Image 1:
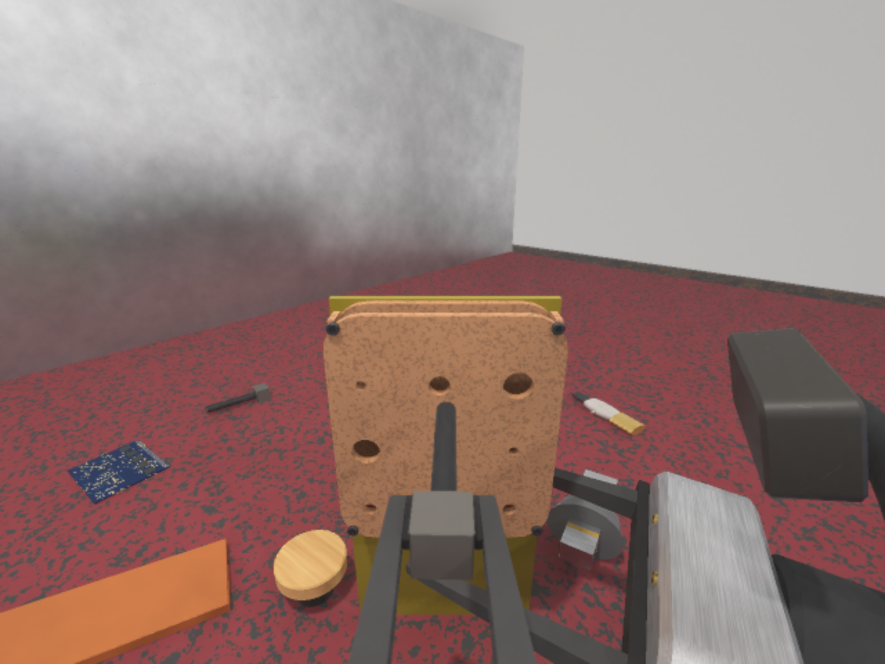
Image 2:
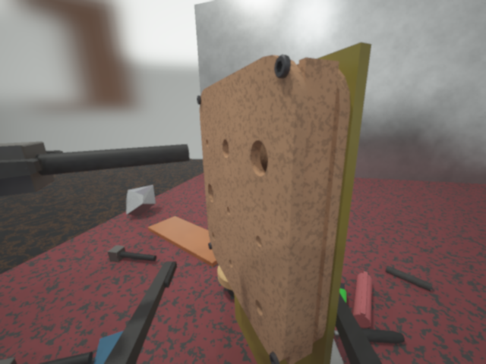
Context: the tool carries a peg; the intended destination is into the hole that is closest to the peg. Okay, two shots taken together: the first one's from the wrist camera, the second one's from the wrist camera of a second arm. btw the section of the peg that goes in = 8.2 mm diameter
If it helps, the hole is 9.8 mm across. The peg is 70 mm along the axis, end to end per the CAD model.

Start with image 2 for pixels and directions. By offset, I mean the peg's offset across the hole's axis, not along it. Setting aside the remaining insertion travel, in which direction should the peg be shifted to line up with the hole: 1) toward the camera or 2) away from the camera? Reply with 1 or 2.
2
